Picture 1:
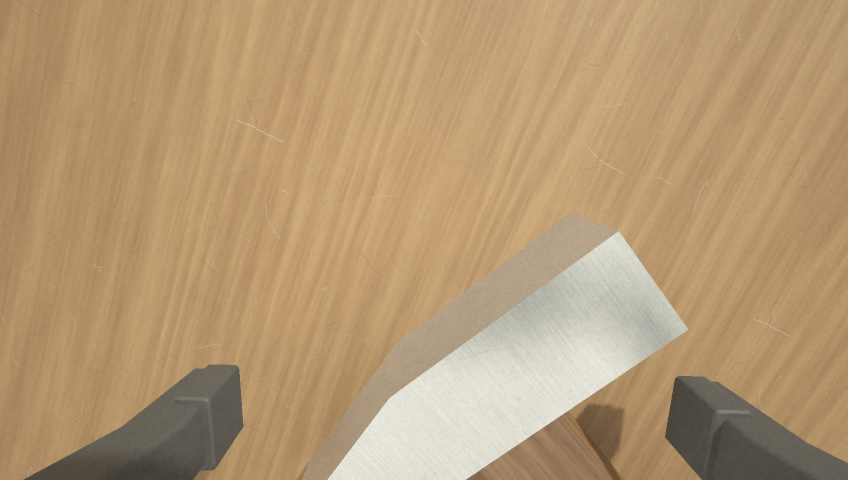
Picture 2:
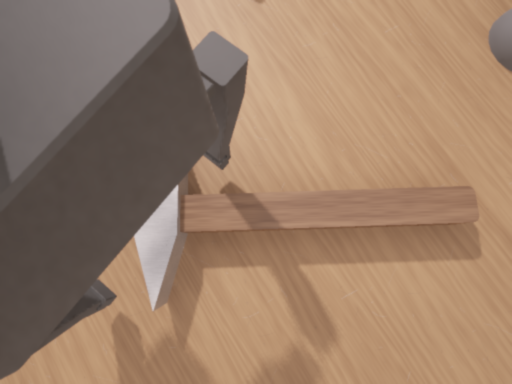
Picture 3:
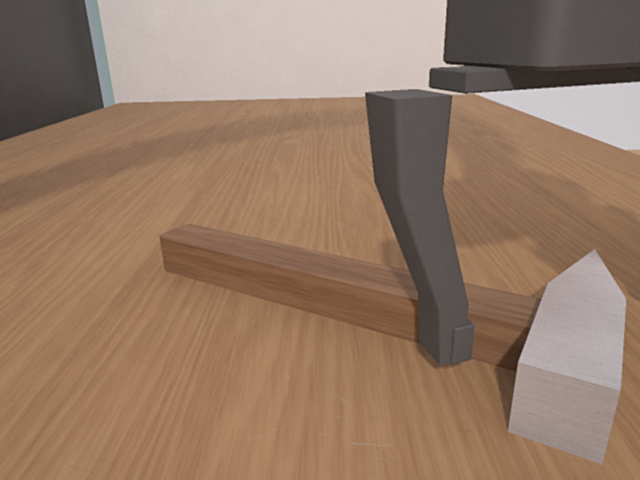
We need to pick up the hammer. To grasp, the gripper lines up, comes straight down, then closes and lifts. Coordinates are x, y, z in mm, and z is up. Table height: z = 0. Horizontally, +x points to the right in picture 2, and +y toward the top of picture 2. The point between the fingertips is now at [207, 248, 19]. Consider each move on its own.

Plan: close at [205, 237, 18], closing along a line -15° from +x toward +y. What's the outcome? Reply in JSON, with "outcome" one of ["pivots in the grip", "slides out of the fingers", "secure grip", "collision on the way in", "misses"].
{"outcome": "secure grip"}

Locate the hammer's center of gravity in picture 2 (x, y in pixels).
[181, 209]

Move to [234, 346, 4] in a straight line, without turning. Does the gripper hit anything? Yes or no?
Yes
